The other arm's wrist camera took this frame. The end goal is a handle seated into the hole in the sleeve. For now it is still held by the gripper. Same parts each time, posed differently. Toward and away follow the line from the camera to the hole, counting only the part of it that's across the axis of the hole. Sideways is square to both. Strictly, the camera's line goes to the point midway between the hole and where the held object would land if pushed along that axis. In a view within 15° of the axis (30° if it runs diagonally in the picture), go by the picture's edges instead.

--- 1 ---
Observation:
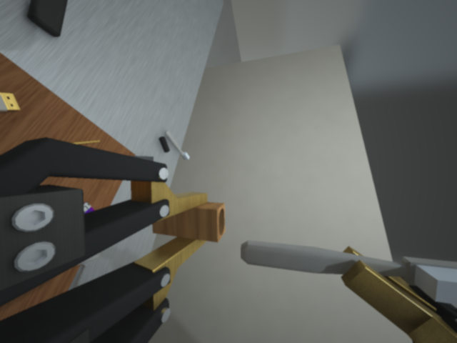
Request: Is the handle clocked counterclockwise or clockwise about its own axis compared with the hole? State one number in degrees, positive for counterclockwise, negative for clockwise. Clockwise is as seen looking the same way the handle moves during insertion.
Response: 0.0
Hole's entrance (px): x=221, y=221
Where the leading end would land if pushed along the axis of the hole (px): x=223, y=248
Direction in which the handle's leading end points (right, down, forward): [-0.97, 0.00, 0.22]

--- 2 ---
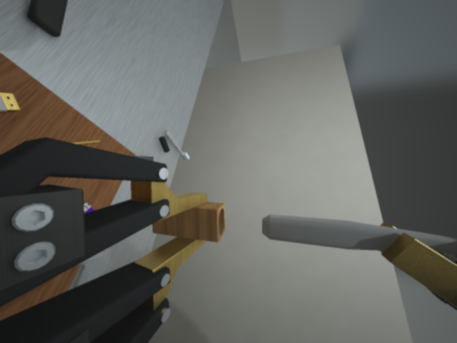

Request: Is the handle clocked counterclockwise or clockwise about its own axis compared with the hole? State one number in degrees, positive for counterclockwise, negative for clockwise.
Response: 0.0
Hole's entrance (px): x=221, y=221
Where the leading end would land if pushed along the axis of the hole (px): x=221, y=221
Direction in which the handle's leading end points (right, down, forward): [-0.96, -0.01, 0.28]

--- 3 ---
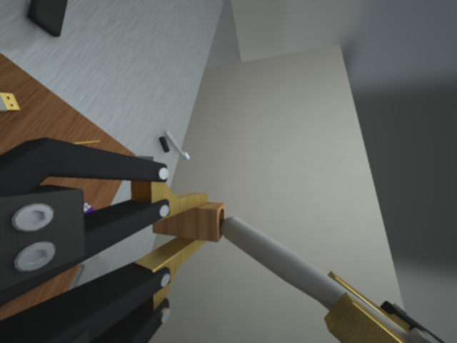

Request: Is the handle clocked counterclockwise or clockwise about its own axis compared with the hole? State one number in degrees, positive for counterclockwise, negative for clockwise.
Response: -10.7
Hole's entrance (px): x=221, y=221
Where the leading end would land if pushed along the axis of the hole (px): x=221, y=223
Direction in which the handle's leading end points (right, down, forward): [-0.79, -0.35, 0.50]

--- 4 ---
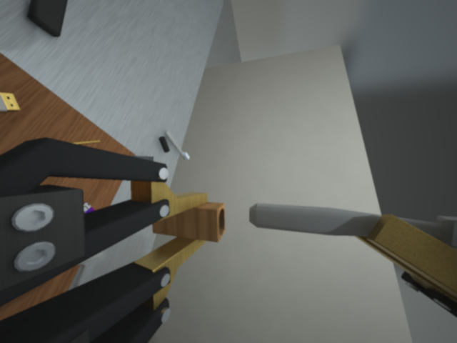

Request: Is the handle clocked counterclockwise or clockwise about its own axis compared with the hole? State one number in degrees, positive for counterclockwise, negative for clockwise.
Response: 1.3
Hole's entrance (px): x=221, y=221
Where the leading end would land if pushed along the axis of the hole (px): x=221, y=212
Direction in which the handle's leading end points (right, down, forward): [-0.96, -0.01, 0.28]

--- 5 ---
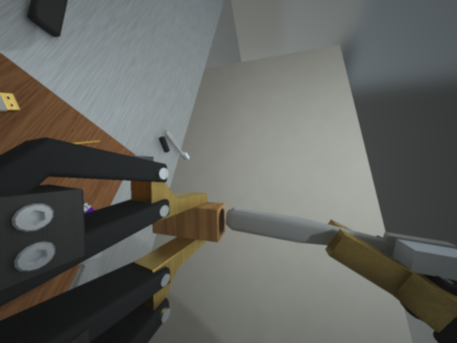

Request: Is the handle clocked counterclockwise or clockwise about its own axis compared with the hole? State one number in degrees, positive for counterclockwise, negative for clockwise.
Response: 0.0
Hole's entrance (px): x=221, y=221
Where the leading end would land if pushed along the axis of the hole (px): x=221, y=216
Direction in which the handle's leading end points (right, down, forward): [-0.97, -0.11, 0.19]

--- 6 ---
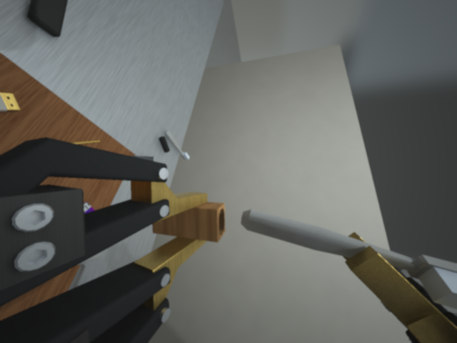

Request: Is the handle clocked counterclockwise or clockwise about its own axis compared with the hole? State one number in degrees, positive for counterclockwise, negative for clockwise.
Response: 25.8
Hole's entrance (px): x=221, y=221
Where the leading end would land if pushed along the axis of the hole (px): x=221, y=215
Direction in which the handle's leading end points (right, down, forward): [-0.95, -0.20, 0.25]

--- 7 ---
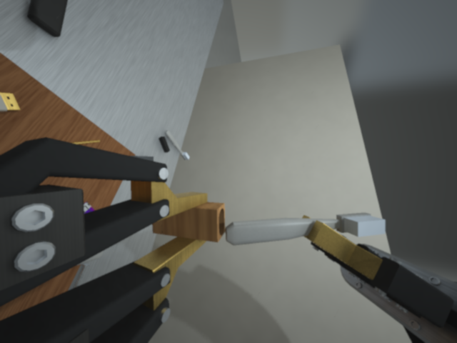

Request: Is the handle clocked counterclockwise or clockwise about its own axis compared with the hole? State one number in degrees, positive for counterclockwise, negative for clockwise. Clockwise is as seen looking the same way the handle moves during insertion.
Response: -4.3
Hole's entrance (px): x=221, y=221
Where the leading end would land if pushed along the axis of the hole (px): x=221, y=233
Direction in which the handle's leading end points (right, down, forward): [-0.98, 0.01, -0.20]

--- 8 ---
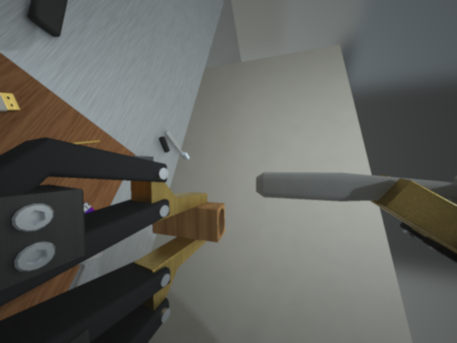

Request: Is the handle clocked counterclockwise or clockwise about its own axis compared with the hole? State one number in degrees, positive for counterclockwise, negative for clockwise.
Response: 0.8
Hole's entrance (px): x=221, y=221
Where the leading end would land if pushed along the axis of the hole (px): x=220, y=183
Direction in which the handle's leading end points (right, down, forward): [-0.96, -0.01, 0.28]
